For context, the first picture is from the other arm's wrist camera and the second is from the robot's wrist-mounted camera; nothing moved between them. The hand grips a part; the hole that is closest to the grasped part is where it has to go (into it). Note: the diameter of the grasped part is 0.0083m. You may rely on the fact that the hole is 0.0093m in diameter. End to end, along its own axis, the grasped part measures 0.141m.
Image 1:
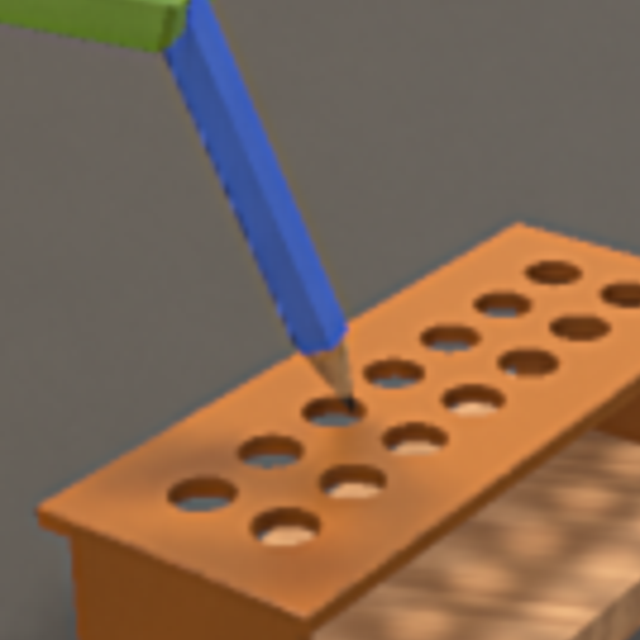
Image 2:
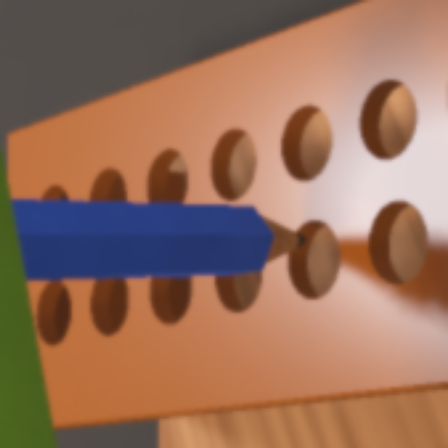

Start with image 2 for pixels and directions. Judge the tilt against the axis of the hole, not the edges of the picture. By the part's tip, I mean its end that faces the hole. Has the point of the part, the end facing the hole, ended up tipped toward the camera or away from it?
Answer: Away from it

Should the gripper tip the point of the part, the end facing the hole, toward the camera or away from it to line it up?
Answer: Toward the camera

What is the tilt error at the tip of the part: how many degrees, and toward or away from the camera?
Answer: 20° away from the camera

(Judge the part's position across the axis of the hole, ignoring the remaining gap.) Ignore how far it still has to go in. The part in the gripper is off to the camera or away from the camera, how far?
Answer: Away from the camera, 1.7 mm.

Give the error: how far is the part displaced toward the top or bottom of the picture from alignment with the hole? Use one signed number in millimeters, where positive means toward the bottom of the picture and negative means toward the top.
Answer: -2.1 mm

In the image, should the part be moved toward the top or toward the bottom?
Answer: Bottom

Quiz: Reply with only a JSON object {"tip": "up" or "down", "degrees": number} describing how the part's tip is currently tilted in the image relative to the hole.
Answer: {"tip": "up", "degrees": 4}
